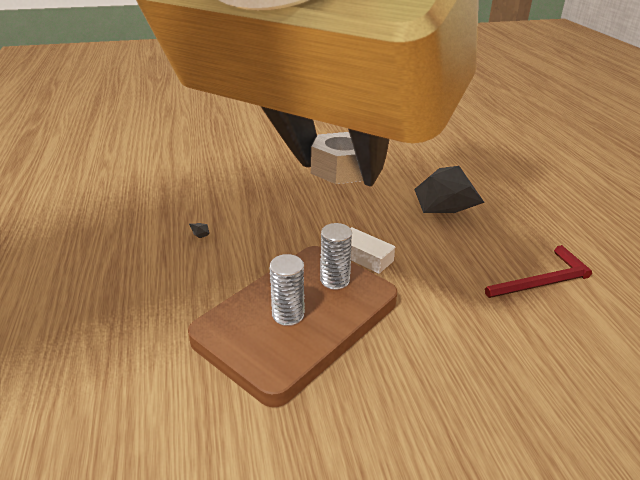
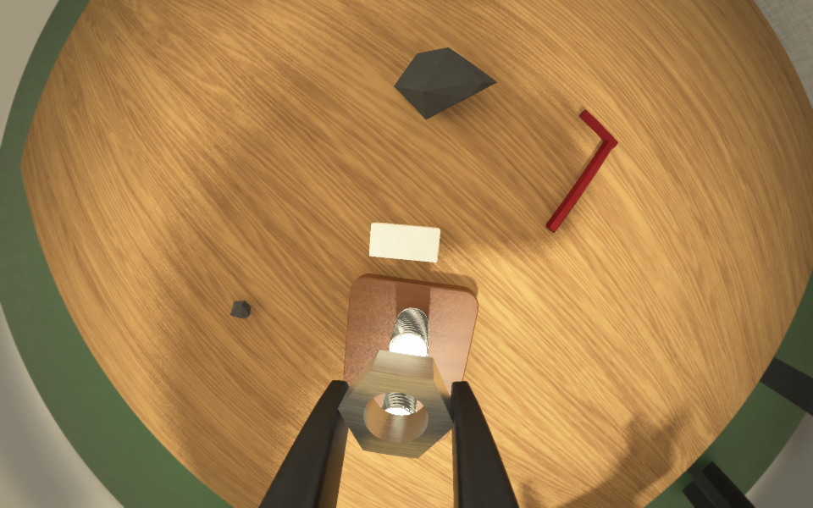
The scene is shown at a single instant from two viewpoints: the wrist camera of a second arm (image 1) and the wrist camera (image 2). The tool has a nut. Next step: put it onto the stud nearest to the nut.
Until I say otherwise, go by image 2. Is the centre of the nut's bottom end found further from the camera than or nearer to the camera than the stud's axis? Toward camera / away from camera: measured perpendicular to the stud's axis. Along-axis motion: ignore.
Nearer

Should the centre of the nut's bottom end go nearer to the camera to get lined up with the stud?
No

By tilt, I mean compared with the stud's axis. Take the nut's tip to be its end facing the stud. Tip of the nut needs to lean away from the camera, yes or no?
No
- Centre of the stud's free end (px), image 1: (336, 231)
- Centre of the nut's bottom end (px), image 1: (340, 170)
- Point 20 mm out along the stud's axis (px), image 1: (337, 203)
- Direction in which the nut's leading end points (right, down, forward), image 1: [-0.04, 0.85, 0.53]
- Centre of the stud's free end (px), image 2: (408, 350)
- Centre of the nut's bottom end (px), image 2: (400, 392)
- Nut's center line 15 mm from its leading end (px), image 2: (396, 415)
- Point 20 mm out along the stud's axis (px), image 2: (404, 371)
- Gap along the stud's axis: 40.9 mm
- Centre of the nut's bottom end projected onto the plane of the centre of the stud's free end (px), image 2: (407, 345)
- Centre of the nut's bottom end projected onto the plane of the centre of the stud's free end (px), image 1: (338, 229)
